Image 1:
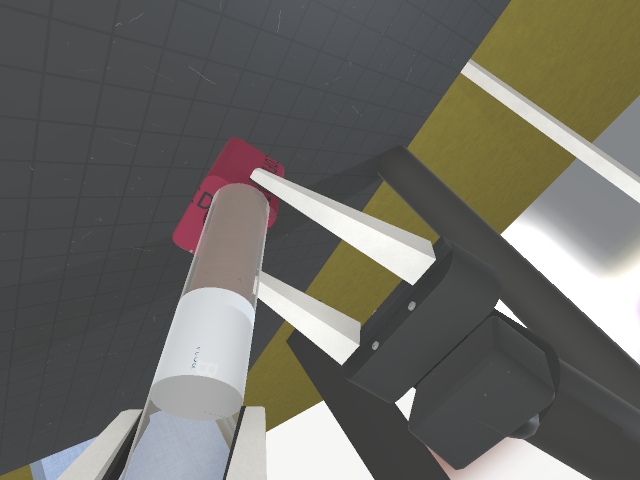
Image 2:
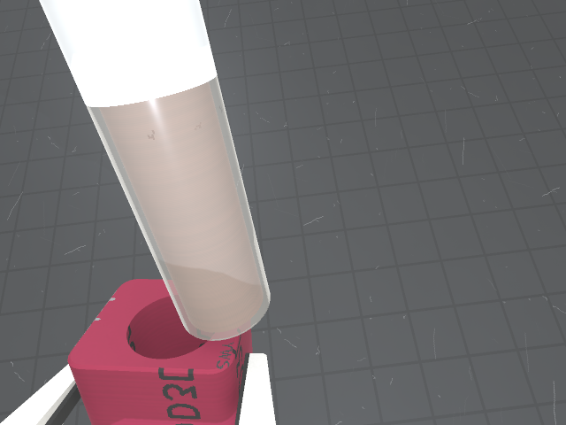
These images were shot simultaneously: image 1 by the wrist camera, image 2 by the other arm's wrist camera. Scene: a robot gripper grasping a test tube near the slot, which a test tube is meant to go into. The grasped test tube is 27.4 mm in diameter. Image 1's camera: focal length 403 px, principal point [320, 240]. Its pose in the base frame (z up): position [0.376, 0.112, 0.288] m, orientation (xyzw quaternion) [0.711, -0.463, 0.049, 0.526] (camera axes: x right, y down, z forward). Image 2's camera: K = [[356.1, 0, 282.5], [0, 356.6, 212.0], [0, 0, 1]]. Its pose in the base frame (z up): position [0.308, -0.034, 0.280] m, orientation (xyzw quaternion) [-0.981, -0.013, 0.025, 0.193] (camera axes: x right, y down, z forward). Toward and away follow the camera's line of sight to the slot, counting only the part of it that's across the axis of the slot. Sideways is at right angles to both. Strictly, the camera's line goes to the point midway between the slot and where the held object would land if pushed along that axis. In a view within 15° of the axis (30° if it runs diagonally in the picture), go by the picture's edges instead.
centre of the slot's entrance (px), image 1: [230, 226]
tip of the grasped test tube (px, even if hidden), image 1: [241, 205]
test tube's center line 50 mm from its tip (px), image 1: [223, 282]
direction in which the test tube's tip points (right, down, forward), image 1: [-0.01, -0.66, 0.75]
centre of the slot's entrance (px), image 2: [174, 322]
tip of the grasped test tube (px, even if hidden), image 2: [227, 305]
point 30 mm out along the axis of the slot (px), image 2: [159, 239]
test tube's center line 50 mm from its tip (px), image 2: [175, 153]
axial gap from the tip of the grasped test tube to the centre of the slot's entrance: 6.0 mm
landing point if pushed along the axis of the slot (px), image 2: [228, 320]
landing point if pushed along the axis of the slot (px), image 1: [243, 200]

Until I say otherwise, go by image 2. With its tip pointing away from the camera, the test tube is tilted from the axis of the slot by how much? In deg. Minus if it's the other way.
2.5

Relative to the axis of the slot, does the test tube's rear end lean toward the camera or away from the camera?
toward

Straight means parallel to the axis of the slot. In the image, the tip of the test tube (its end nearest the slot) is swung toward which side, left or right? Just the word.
right

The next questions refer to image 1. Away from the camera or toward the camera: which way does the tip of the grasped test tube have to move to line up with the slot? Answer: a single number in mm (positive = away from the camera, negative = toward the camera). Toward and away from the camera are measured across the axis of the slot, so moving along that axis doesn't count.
16.6

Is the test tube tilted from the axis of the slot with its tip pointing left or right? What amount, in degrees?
left, 4.0 degrees

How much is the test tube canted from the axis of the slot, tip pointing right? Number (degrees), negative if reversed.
-4.0
